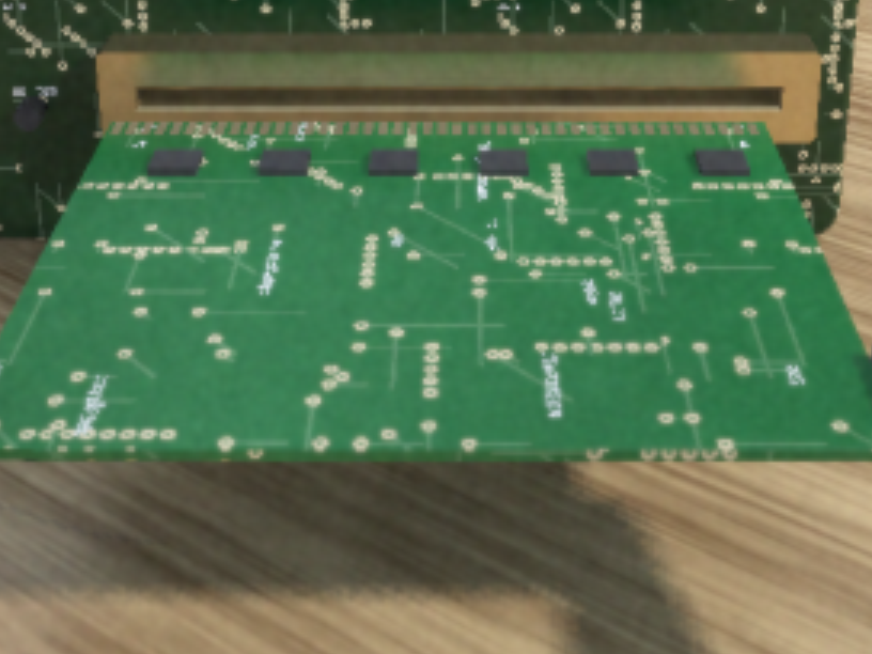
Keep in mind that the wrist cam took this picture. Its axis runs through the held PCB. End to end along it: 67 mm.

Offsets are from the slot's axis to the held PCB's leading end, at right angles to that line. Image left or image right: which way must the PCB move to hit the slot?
Image right
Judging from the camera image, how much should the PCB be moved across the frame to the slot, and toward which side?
3 mm toward the right
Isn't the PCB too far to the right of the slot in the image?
No
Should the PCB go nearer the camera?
Yes
